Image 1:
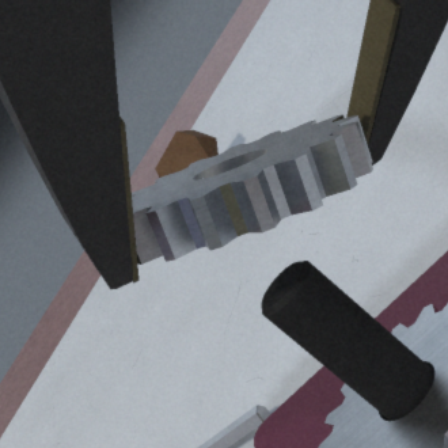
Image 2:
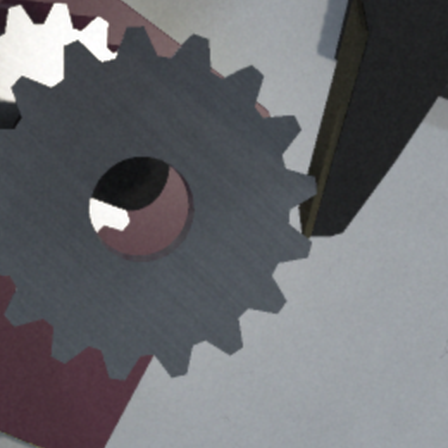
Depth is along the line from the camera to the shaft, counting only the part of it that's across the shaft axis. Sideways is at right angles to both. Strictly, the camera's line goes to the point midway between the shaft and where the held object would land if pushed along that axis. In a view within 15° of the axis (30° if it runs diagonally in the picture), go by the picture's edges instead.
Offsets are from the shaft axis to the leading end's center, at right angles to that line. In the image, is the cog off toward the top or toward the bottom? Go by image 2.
Bottom
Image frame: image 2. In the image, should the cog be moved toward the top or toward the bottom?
Top
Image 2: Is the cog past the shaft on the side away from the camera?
No
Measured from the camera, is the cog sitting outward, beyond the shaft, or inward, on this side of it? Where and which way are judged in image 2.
Inward
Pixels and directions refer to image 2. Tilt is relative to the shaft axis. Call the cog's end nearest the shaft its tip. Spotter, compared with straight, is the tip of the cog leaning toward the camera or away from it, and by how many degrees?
Away from the camera, 28°
